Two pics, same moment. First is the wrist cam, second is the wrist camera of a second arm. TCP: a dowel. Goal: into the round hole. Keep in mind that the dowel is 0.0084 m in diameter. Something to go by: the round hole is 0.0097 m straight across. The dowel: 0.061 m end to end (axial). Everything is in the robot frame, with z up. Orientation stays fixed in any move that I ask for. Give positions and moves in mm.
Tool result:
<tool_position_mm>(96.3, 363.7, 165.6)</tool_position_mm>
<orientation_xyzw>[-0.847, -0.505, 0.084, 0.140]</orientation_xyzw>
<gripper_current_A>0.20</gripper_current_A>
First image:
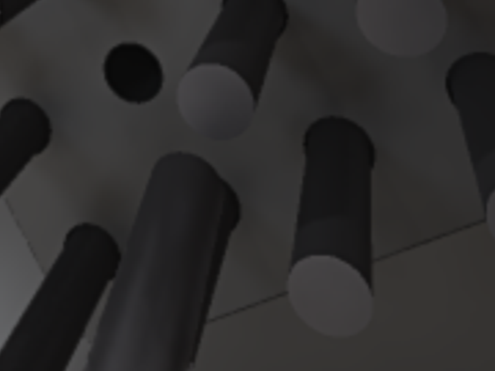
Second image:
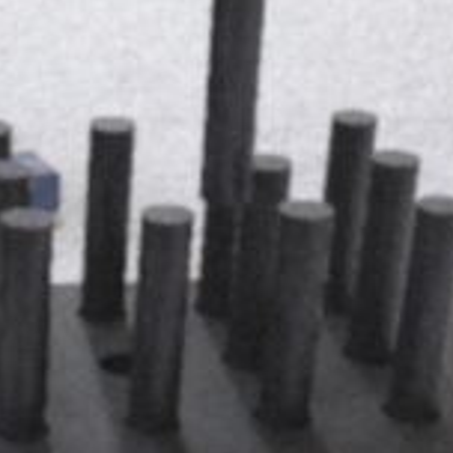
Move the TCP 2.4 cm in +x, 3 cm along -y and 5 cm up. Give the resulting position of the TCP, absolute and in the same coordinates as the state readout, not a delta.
(120.3, 333.7, 215.6)

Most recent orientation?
[-0.847, -0.505, 0.084, 0.140]
